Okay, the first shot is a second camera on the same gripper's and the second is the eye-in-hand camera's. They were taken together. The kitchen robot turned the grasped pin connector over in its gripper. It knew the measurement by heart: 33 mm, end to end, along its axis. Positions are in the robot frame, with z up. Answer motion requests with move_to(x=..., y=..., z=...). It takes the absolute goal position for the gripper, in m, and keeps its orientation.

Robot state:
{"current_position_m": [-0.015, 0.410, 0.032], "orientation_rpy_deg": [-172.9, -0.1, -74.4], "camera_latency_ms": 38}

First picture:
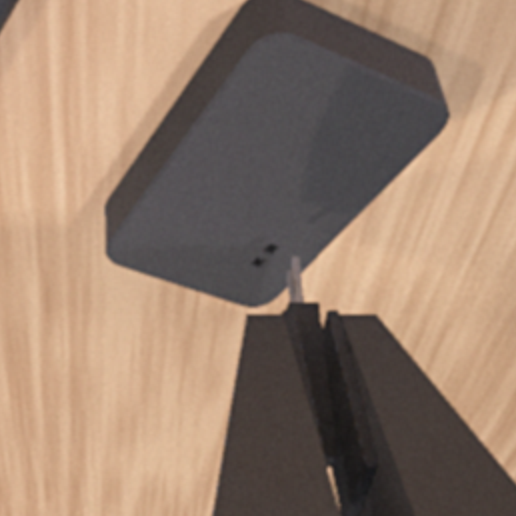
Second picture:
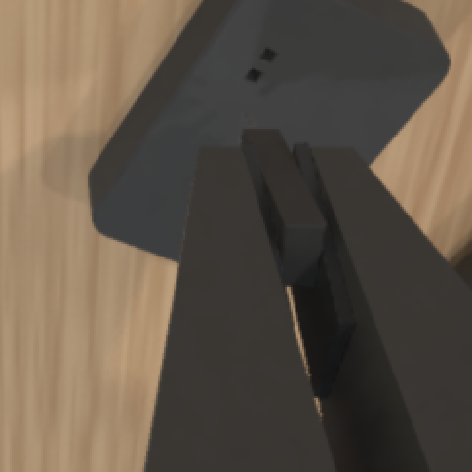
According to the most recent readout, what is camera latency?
38 ms
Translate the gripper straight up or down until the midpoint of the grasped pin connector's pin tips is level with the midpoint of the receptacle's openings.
move_to(x=-0.015, y=0.410, z=0.025)
